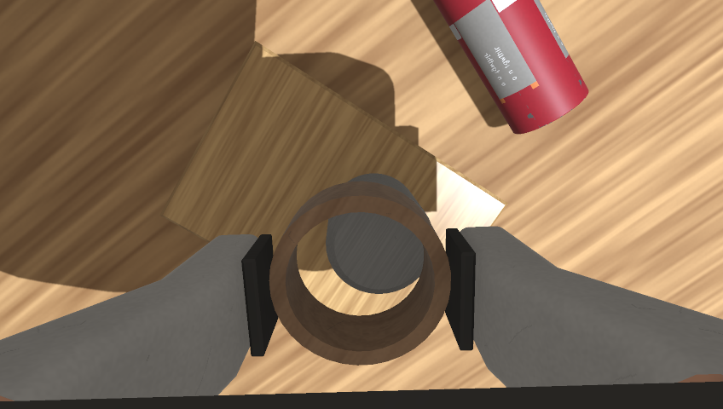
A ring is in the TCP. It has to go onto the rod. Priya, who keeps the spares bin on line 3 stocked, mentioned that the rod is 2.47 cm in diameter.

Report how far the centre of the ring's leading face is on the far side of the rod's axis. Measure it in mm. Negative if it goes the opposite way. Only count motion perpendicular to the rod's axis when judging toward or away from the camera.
1.4
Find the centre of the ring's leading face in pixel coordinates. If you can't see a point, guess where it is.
[360, 257]
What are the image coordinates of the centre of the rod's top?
[380, 246]
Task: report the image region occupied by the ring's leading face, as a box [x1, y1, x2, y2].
[283, 181, 437, 327]
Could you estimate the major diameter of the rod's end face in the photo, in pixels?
93 px
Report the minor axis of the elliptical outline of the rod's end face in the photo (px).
87 px
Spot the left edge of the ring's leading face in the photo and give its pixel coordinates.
[284, 269]
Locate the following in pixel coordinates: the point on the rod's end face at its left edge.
[335, 254]
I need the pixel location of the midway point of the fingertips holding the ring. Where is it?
[360, 273]
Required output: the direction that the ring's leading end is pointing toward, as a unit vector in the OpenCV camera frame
[0.01, -0.24, 0.97]
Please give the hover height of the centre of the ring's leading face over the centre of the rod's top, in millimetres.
0.8 mm
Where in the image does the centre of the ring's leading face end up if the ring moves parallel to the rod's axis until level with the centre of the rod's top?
[360, 256]
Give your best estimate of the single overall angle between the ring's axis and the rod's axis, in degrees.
2.1°
